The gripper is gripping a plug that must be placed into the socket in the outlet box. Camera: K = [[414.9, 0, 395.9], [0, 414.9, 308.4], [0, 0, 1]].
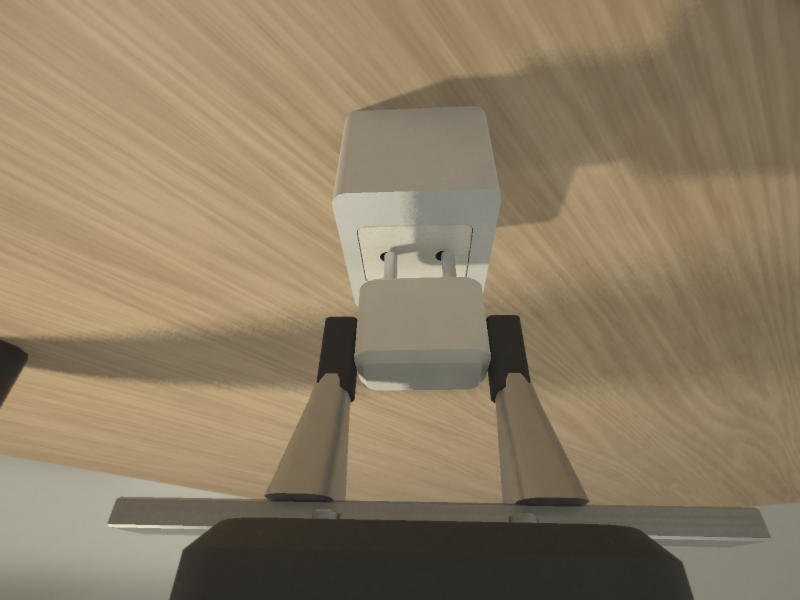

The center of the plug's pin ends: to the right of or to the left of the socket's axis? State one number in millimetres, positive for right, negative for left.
1.4
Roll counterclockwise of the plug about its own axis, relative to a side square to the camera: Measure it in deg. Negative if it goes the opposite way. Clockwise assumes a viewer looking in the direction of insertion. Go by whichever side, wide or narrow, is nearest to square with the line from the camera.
-0.4
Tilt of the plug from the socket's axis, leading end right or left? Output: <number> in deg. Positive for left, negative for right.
0.4
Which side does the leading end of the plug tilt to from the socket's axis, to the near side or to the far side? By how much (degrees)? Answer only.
0.0°
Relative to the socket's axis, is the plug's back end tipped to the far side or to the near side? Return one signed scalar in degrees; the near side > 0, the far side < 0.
0.0
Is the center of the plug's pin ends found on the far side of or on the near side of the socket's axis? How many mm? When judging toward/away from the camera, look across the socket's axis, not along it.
near side, 2.8 mm
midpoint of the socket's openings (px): (415, 256)
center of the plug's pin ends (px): (419, 254)
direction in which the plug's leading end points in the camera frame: [0.01, -0.82, 0.57]
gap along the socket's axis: 1.5 mm
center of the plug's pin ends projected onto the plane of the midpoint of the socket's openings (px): (419, 250)
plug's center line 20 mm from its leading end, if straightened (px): (420, 303)
